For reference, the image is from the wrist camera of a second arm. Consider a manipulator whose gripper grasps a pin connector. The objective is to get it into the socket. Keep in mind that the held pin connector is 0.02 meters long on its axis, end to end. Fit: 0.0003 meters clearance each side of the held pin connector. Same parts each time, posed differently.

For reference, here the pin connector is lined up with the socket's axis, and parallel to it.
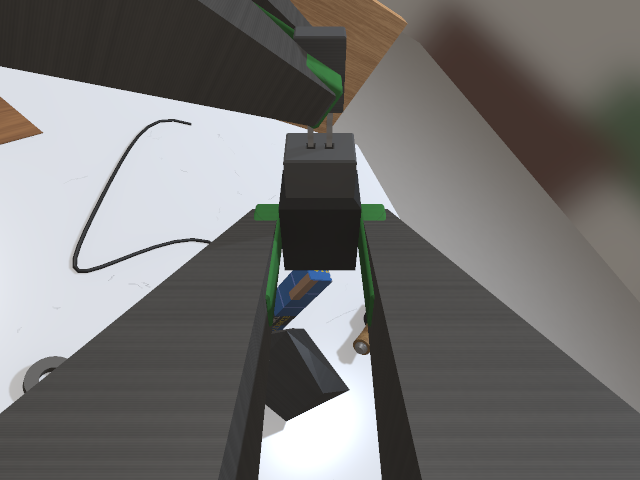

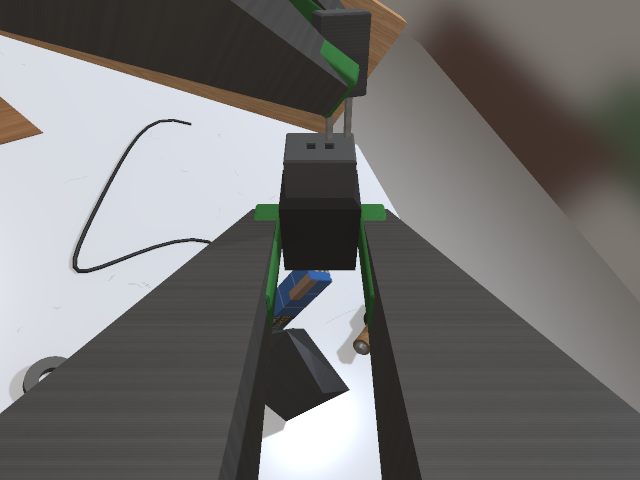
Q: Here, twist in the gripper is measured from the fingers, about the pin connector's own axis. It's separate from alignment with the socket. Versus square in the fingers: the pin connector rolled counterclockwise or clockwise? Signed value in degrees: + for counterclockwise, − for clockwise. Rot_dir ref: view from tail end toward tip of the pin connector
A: 27.7

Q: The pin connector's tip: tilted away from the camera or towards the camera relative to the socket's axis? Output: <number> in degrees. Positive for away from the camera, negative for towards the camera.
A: -9.6

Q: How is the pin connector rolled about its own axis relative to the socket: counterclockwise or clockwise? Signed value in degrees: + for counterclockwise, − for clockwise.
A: 18.0
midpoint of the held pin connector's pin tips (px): (338, 137)
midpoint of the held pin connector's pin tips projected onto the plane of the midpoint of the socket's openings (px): (337, 150)
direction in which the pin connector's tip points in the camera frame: [0.00, 0.80, 0.60]

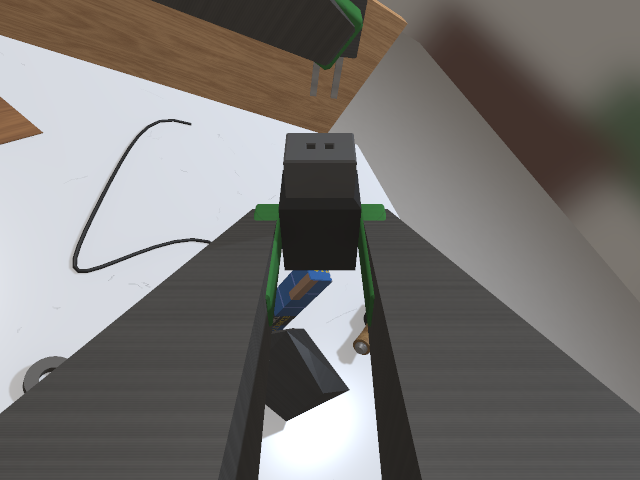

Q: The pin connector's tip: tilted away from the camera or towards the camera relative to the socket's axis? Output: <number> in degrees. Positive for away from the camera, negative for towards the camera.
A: 2.9

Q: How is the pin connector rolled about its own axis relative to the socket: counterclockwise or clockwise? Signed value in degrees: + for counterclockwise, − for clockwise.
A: 0.0
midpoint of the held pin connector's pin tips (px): (323, 95)
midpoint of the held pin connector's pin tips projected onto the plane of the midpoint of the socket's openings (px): (323, 148)
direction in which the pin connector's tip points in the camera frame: [-0.12, 0.65, 0.75]

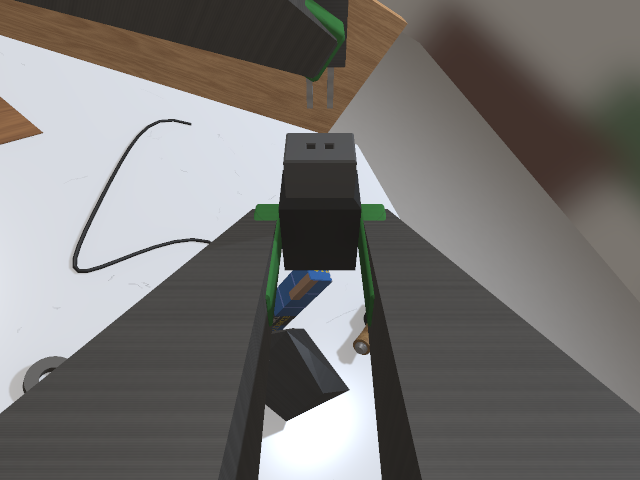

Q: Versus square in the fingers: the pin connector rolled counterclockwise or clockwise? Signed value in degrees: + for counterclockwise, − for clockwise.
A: 0.0

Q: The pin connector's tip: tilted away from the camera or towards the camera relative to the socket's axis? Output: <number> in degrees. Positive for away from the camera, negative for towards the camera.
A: 0.4

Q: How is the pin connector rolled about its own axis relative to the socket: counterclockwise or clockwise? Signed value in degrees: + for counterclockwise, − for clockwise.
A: 0.0
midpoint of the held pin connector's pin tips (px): (319, 106)
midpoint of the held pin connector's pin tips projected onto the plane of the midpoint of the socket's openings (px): (319, 145)
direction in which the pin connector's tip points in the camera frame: [0.00, 0.69, 0.73]

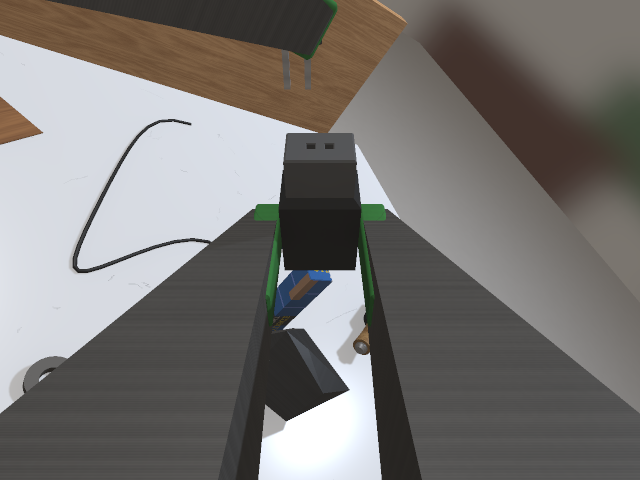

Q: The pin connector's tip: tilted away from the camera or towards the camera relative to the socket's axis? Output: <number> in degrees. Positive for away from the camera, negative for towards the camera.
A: 0.9

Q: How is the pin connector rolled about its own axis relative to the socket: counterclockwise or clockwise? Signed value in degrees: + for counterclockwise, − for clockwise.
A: 1.3
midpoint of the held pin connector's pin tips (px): (297, 88)
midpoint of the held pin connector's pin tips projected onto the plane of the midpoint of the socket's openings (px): (300, 145)
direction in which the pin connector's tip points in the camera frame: [0.00, 0.68, 0.73]

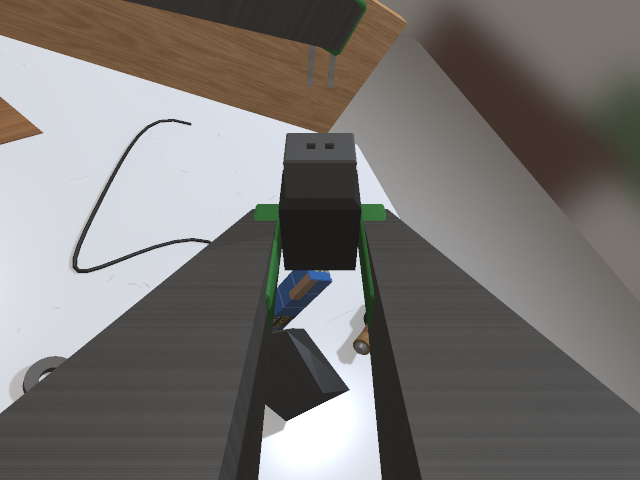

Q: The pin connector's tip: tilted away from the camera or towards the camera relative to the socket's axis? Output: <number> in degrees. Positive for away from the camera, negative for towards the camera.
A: -9.9

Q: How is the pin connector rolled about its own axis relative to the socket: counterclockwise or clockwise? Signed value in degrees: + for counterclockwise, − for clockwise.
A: -1.9
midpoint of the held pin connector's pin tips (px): (320, 86)
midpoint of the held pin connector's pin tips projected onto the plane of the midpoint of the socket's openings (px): (320, 141)
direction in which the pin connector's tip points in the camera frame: [-0.07, 0.80, 0.59]

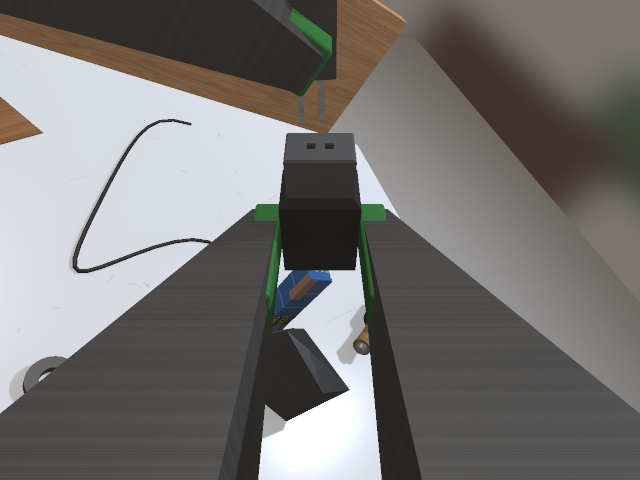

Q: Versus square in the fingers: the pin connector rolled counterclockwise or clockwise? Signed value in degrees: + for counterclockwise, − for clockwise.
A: 5.7

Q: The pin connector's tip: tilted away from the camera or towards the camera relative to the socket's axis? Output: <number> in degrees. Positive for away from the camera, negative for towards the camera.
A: -0.1

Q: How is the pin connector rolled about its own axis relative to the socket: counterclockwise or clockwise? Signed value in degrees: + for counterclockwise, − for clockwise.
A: 3.5
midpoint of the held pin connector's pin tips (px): (311, 119)
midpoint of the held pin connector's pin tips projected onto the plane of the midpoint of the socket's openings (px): (312, 154)
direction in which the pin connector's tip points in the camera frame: [0.02, 0.69, 0.72]

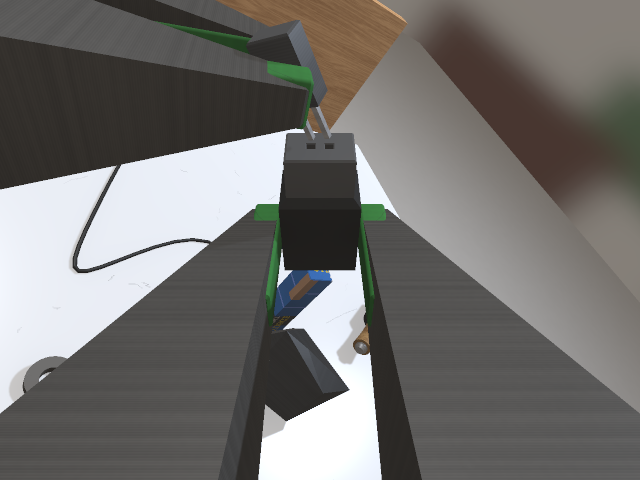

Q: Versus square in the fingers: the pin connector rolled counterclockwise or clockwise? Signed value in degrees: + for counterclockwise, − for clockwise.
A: -29.1

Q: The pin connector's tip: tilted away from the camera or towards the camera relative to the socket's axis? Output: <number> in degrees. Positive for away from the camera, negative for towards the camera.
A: 1.8

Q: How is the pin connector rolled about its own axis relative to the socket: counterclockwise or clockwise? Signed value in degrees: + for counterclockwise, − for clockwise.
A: -22.5
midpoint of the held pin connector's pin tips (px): (319, 137)
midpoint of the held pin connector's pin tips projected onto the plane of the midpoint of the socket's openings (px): (319, 145)
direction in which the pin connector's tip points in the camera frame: [0.36, 0.62, 0.69]
